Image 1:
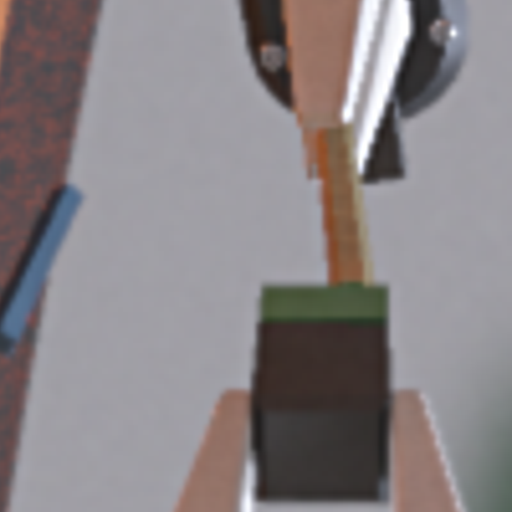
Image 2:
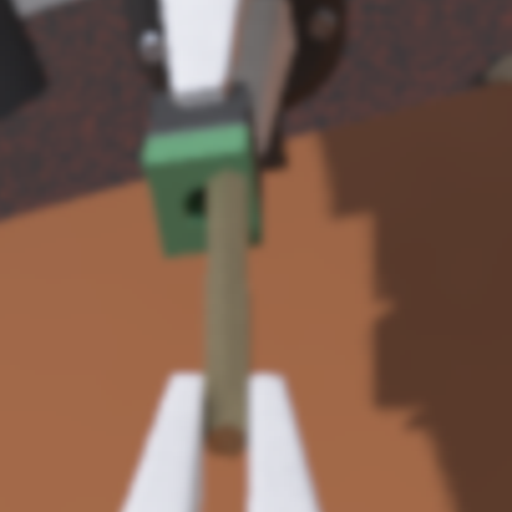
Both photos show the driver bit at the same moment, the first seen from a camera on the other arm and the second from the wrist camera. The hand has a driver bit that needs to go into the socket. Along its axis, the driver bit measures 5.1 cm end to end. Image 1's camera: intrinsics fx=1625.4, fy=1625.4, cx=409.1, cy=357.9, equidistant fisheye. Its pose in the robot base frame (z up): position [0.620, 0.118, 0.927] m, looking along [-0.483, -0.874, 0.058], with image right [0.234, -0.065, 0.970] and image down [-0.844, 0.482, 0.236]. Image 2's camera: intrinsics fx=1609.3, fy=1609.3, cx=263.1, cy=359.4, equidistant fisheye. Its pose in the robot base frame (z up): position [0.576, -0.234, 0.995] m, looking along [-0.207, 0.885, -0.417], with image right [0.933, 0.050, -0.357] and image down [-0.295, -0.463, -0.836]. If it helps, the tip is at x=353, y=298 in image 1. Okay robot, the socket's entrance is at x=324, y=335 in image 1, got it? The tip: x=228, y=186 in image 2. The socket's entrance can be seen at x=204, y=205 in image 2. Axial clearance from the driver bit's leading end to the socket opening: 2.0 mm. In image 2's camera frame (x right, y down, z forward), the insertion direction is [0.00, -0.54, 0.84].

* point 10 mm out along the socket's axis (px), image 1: x=326, y=293
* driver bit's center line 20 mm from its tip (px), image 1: x=344, y=218
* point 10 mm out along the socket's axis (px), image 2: x=201, y=242
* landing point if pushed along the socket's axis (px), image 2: x=229, y=179
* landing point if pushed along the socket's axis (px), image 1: x=353, y=306
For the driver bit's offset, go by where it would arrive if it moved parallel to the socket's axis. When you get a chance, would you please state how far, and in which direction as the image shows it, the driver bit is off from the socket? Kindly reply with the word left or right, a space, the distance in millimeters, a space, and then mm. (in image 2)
right 3.0 mm
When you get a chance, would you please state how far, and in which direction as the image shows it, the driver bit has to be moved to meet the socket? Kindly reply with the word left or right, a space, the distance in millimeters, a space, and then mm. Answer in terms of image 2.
left 3.0 mm
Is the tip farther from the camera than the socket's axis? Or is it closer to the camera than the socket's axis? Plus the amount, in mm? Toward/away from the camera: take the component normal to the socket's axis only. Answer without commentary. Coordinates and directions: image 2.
4.0 mm closer
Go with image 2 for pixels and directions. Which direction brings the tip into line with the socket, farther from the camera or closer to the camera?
farther
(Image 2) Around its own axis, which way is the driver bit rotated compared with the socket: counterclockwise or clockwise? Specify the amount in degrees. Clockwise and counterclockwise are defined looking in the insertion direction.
Can't tell exactly from this view: somewhere between 20 degrees clockwise and 8 degrees counterclockwise. I'd look again from closer, or from another side.
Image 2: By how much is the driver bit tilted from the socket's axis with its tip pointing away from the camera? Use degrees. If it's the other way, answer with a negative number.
-3
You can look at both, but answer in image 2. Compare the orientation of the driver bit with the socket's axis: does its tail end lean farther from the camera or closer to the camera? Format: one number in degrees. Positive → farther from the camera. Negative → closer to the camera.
3
